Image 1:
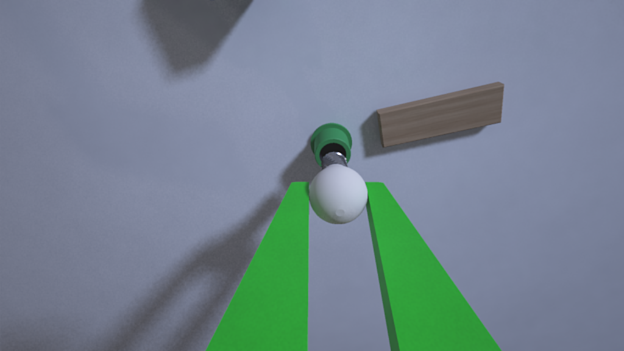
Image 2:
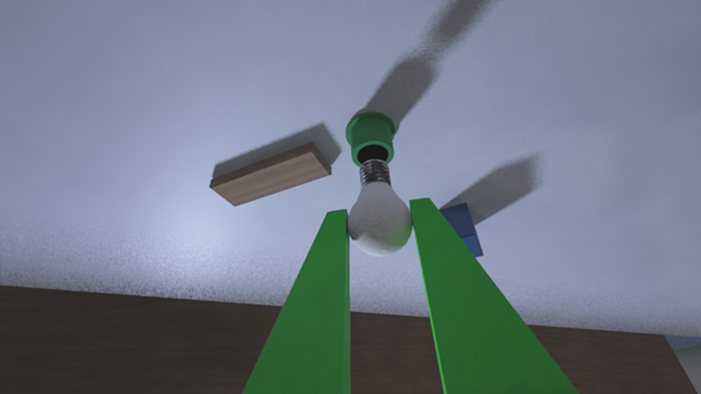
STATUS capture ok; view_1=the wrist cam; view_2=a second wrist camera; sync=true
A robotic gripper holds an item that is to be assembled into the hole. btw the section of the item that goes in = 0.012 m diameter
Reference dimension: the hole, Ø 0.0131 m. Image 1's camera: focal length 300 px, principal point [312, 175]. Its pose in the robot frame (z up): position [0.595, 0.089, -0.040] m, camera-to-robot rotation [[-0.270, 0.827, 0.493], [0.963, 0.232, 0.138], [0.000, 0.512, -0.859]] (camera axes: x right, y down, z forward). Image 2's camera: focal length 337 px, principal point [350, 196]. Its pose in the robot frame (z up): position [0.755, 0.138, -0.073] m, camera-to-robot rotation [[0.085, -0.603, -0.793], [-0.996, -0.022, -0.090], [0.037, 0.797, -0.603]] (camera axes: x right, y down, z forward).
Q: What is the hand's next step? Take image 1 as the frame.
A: It's lined up and straight, so slide it straight in.
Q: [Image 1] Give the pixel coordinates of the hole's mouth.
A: [332, 155]
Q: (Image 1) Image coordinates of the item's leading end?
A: [333, 162]
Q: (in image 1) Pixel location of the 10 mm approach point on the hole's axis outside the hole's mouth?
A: [334, 165]
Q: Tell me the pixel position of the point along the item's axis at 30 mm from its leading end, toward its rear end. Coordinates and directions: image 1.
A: [338, 201]
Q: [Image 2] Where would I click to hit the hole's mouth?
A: [372, 155]
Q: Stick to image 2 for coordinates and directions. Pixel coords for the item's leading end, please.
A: [374, 168]
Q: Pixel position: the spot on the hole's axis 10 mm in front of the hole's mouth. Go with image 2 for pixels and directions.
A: [374, 174]
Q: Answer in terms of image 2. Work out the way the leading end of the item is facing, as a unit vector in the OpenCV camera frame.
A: [-0.04, -0.80, 0.60]
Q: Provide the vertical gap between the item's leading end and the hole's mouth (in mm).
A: 7.3 mm
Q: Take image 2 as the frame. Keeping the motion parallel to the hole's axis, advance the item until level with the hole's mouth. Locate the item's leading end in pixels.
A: [372, 155]
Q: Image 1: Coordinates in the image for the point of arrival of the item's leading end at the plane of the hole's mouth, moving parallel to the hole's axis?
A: [332, 155]
